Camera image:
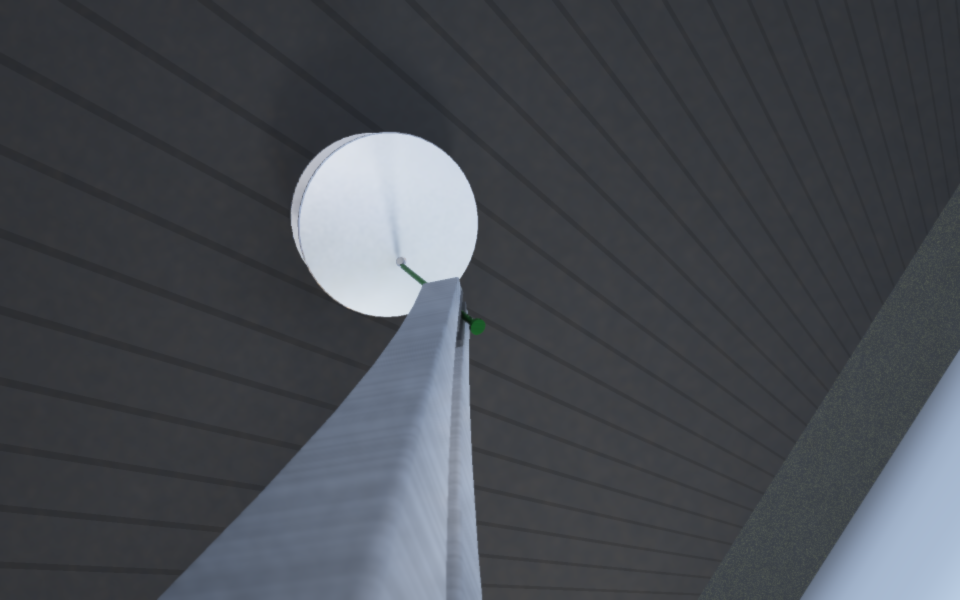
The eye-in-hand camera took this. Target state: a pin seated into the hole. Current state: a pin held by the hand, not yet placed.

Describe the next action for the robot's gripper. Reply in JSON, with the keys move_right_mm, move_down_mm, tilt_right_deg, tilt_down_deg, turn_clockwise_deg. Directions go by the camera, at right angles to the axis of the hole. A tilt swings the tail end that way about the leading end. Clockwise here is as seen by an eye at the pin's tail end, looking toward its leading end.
{"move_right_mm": 0.9, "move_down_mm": -0.6, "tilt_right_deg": 0, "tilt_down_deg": -2, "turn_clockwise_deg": 0}
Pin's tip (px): (400, 264)
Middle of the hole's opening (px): (401, 261)
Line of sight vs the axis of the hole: 23 deg
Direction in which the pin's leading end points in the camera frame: [-0.48, -0.34, 0.81]
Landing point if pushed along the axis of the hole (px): (399, 263)
